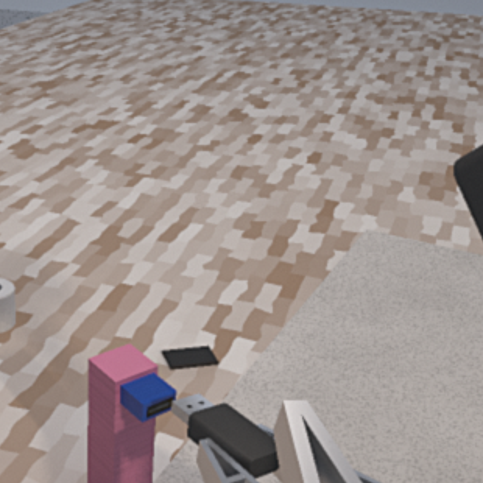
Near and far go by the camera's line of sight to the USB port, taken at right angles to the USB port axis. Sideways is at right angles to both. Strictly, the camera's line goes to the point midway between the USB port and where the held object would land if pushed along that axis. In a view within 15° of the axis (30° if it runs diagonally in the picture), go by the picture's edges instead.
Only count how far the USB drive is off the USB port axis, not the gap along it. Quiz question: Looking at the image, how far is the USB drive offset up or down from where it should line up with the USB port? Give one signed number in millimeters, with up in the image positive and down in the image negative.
+7.0 mm

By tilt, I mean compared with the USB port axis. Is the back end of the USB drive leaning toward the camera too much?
Yes

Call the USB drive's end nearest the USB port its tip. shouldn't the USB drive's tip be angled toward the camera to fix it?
yes

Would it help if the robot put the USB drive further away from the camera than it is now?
Yes
